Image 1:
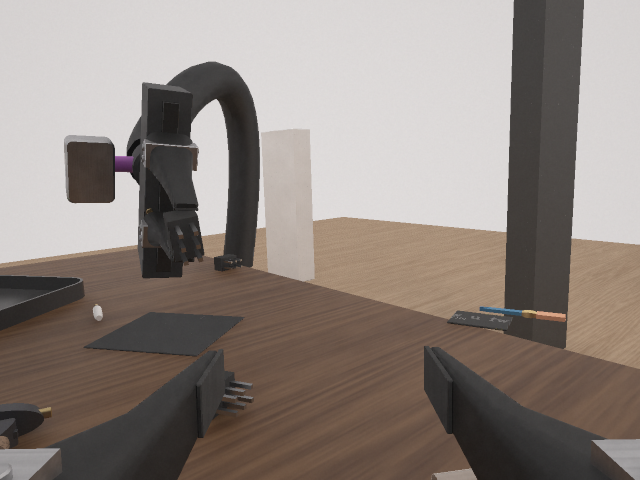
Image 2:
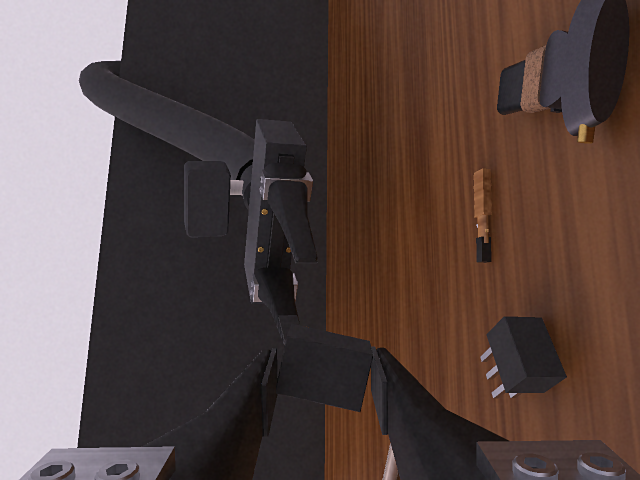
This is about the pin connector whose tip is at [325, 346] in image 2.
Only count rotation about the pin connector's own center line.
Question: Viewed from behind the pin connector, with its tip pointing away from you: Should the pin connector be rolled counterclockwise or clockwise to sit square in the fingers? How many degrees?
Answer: counterclockwise, 13°

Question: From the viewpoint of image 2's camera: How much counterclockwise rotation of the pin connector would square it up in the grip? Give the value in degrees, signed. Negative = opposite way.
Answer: 13

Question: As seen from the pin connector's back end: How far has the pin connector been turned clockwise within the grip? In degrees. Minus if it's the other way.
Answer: 13
